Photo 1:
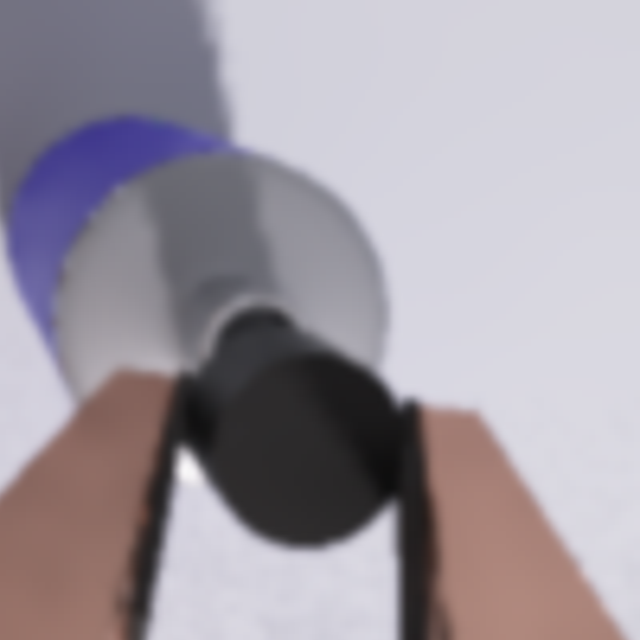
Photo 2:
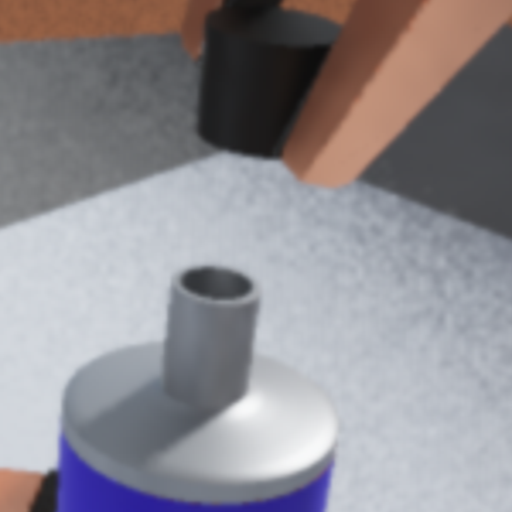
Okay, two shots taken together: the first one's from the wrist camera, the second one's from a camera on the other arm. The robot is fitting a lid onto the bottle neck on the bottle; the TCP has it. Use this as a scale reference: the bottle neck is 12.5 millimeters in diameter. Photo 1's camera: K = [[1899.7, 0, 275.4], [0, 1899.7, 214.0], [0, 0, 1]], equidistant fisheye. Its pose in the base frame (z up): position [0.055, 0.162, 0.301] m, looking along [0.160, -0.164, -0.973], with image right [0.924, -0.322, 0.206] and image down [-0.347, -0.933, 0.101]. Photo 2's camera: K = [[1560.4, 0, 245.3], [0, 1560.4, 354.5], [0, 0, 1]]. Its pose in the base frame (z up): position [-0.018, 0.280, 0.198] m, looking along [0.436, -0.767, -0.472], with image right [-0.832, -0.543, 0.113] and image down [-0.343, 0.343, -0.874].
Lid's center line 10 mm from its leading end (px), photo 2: (271, 61)
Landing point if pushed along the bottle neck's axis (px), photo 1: (230, 375)
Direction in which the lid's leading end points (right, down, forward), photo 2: [-0.10, 0.89, 0.45]
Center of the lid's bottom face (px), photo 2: (263, 136)
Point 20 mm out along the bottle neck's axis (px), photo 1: (300, 387)
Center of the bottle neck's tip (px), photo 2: (216, 283)
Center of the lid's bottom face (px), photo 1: (273, 418)
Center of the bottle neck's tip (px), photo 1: (259, 351)
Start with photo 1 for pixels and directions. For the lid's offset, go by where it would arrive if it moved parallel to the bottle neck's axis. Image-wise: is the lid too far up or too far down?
Too far down
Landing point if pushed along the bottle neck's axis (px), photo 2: (244, 289)
